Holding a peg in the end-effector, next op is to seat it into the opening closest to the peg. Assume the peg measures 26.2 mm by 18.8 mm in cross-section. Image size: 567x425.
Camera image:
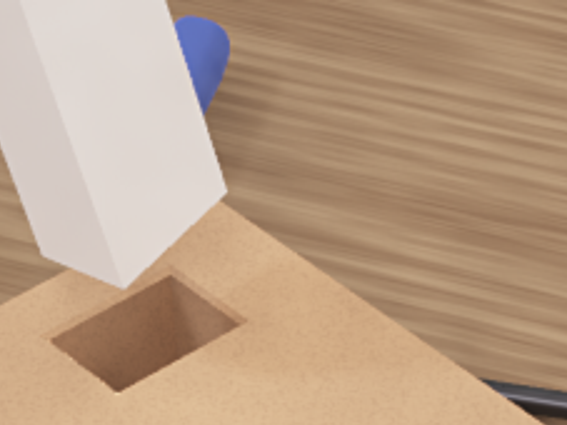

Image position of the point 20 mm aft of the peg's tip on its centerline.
(103, 134)
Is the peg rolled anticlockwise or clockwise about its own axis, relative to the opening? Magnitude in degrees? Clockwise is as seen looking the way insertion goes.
9° anticlockwise
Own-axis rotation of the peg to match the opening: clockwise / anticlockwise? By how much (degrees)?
9° clockwise
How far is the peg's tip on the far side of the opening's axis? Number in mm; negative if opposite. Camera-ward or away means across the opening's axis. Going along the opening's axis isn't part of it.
-0.1
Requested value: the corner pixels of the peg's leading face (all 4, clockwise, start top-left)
(51, 258), (147, 169), (221, 197), (125, 288)
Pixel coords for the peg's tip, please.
(136, 227)
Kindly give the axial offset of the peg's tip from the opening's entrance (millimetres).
21.1
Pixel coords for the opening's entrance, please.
(144, 328)
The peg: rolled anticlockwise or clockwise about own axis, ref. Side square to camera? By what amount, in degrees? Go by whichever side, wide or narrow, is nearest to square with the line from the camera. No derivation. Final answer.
36° anticlockwise
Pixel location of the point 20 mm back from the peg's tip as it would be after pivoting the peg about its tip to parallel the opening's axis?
(127, 127)
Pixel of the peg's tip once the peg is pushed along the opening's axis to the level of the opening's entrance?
(144, 328)
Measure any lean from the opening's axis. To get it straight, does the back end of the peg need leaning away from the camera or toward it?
Away from the camera
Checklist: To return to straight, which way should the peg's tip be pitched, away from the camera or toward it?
The tip should be pitched 2° toward the camera.
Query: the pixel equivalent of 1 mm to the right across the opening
5.9
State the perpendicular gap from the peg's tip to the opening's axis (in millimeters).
0.1
